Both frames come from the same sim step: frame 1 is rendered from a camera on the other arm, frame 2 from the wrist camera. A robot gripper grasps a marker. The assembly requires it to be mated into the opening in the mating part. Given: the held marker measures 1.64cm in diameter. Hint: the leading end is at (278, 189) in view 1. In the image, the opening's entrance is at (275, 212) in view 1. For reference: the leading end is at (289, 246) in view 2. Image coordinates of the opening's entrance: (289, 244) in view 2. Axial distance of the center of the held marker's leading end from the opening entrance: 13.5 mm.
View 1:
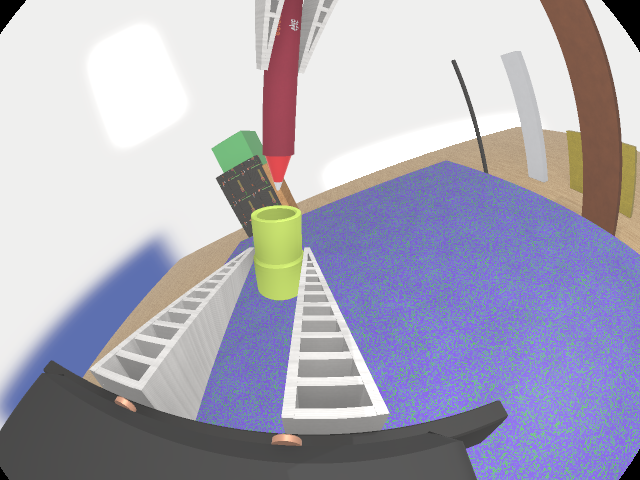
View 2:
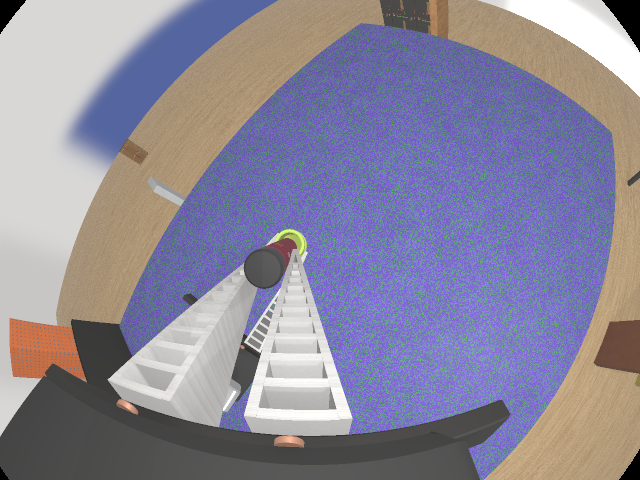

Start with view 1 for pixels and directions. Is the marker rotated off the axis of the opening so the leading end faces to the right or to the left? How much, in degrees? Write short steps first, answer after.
Leading end at (278, 189)
50 mm back along its center line: (279, 96)
If it were straight, that would be at (275, 97)
The difference has a component of 4.4 px to the right
At about 2.02 px/mm, that's 4.4 / 2.02 = 2.2 mm
Its tail end leans asin(2.2 / 50) = 3° that way, so its leading end points to the left
=> left, 3°

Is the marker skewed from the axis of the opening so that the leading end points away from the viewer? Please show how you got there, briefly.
If it were straight, the marker would be seen about 77° from end-on
It's seen about 72° from end-on
Its tail end leans 77 - 72 = 5° toward the viewer, so its leading end points away from the viewer
=> yes

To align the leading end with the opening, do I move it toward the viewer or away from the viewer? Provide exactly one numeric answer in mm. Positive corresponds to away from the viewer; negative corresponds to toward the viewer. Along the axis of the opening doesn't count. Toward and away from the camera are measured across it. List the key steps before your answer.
Leading end at (278, 189), opening at (275, 212)
Gap along the axis ≈ 13.5 mm
Pushed straight in, it lands at (279, 213)
Its miss has a component of 0.8 px toward the viewer
Scale that way ≈ 0.57 px/mm
Offset = 0.8 / 0.57 = 1.4 mm
=> 1.4

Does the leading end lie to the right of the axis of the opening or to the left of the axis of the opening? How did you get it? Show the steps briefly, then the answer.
Leading end at (278, 189), opening at (275, 212)
Gap along the axis ≈ 13.5 mm
Pushed straight in, it lands at (279, 213)
Its miss has a component of 3.4 px to the right
Scale that way ≈ 1.78 px/mm
Offset = 3.4 / 1.78 = 1.9 mm
=> right
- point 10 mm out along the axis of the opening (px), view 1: (274, 195)
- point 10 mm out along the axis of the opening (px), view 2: (288, 244)
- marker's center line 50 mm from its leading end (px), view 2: (282, 252)
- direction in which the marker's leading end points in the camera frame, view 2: [-0.01, -0.10, 1.00]
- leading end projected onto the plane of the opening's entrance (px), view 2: (290, 246)
